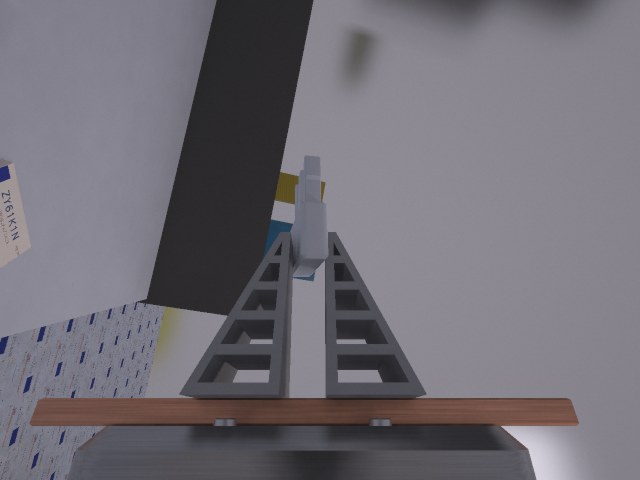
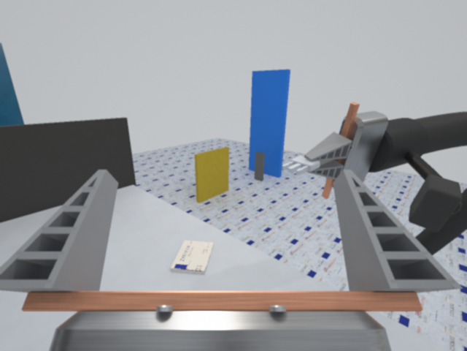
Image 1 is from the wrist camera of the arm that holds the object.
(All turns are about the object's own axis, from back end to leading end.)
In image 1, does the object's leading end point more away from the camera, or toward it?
Away
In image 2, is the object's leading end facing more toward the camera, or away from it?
Toward
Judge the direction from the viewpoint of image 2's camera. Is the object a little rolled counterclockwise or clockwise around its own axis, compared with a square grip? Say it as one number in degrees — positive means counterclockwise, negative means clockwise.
12.2
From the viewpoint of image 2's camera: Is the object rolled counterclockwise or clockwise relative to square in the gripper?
Counterclockwise
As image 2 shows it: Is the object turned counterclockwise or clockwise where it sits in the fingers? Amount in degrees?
12.2 deg counterclockwise
